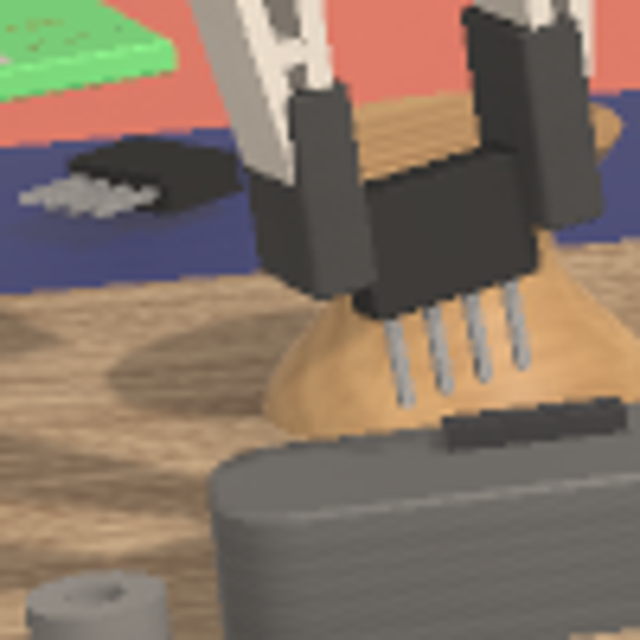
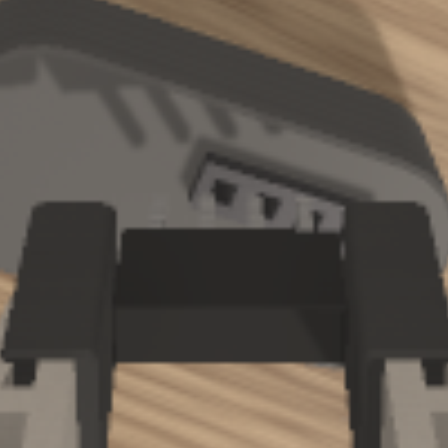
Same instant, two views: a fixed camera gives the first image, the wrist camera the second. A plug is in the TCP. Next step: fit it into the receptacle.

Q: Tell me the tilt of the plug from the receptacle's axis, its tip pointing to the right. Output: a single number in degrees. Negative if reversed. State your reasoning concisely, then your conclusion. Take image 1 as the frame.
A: Tip at [466, 386]
20 mm back along its center line: [435, 220]
If it were straight, that would be at [450, 218]
The difference has a component of 14.5 px to the left
At about 8.86 px/mm, that's 14.5 / 8.86 = 1.6 mm
Its back end leans asin(1.6 / 20) = 5° that way, so its tip points to the right
Answer: 5
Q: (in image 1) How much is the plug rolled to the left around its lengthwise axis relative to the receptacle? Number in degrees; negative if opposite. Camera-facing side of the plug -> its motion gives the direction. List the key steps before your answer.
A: Across its tip, its midline runs from [401, 407] to [529, 365]
Matched to the receptacle, that would run from [393, 400] to [537, 372]
So it's rolled about 22° to the right
Answer: -22
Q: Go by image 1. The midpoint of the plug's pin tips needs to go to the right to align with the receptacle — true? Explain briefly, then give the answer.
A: Tip at [466, 386], receptacle at [533, 412]
Gap along the axis ≈ 3.7 mm
Pushed straight in, it lands at [468, 417]
Its miss has a component of 64.4 px to the left
Scale that way ≈ 8.75 px/mm
Offset = 64.4 / 8.75 = 7.4 mm
Answer: yes
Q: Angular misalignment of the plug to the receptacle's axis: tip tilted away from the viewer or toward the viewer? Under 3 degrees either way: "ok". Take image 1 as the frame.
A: ok
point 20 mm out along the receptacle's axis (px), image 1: [518, 245]
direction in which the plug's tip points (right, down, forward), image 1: [0.14, 0.94, 0.32]
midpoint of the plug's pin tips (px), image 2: [231, 202]
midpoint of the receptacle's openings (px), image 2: [287, 213]
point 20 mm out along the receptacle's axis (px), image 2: [308, 314]
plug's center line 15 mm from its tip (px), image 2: [230, 274]
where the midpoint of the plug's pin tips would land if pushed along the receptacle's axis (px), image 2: [229, 185]
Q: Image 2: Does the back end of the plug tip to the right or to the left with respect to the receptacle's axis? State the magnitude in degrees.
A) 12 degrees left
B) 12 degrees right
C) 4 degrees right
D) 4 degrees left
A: D
